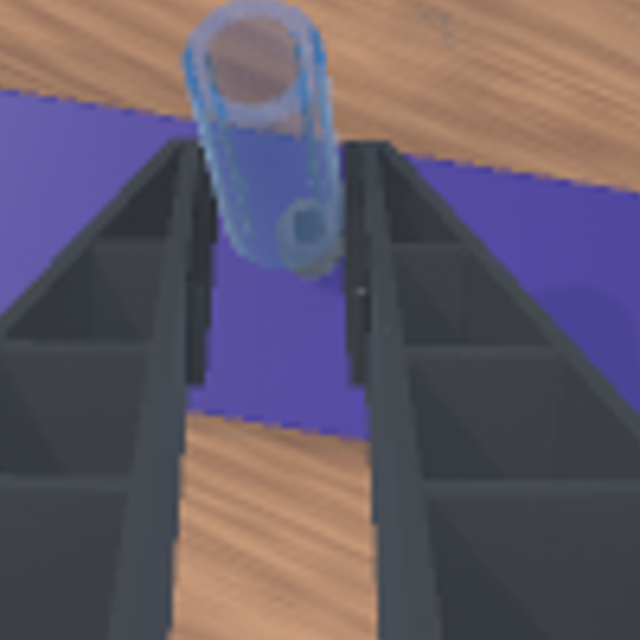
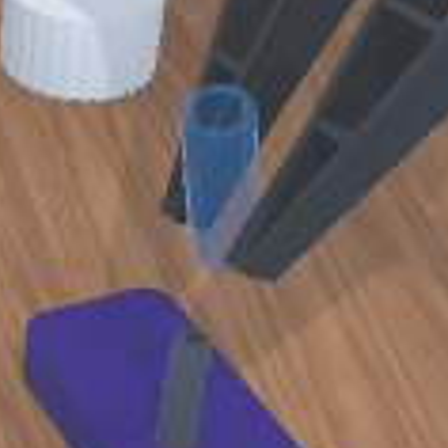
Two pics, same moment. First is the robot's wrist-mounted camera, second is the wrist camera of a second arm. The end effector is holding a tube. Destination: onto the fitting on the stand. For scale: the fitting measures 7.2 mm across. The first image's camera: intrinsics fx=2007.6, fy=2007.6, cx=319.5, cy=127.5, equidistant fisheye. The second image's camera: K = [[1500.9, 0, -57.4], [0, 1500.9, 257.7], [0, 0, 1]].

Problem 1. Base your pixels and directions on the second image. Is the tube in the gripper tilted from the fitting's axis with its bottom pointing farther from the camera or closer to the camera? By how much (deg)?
15° farther
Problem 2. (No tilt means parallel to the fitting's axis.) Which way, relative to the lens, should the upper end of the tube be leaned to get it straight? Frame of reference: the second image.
Away from the lens
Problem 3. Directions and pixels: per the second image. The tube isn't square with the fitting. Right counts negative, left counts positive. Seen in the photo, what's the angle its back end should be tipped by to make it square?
-9°
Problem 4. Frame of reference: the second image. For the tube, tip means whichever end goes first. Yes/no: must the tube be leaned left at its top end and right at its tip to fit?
no
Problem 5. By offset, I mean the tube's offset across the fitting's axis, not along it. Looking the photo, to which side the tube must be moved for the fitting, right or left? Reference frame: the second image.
Left
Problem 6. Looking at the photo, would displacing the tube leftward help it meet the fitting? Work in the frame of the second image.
Yes
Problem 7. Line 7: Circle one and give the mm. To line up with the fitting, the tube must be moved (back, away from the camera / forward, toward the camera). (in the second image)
Back, away from the camera, 1.0 mm
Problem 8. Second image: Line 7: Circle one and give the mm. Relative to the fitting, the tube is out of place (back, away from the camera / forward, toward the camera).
Forward, toward the camera, 1.0 mm
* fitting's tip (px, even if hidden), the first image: [310, 226]
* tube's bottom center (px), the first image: [283, 214]
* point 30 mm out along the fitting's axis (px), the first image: [309, 194]
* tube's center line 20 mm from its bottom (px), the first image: [265, 119]
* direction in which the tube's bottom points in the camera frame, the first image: [0.06, 0.42, 0.91]
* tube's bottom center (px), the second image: [224, 247]
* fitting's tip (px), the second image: [193, 337]
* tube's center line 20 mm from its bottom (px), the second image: [220, 161]
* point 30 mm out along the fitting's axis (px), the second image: [221, 192]
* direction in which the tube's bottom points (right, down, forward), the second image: [0.17, 0.63, 0.76]
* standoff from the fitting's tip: 20.4 mm
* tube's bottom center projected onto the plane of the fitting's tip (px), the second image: [205, 344]
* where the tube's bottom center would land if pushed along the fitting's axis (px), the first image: [286, 233]
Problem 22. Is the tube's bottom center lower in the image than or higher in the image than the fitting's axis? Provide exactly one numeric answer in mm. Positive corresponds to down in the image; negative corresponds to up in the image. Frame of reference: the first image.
0.7
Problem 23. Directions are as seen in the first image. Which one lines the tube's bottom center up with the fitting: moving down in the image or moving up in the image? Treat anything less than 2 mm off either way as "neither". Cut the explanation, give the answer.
neither
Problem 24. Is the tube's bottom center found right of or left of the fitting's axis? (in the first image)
left
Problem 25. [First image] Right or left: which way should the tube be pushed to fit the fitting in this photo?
It should be pushed to the right.
